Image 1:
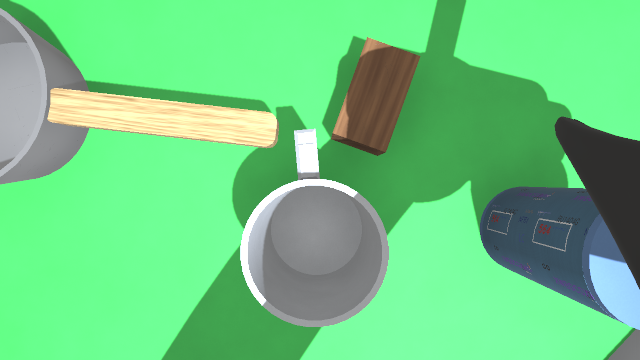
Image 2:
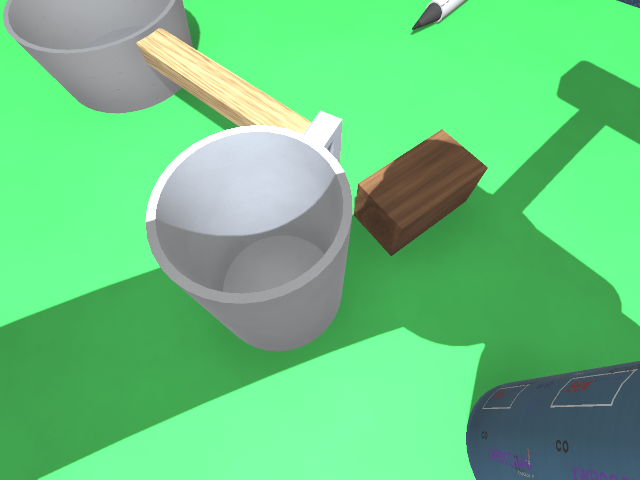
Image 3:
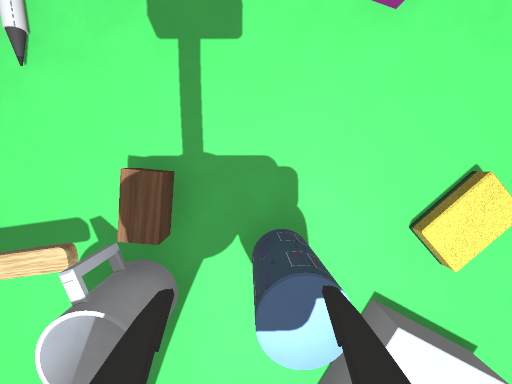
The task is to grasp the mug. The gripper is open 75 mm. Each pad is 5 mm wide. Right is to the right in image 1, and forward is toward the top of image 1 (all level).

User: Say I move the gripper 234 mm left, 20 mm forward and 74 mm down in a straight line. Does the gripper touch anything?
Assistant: No
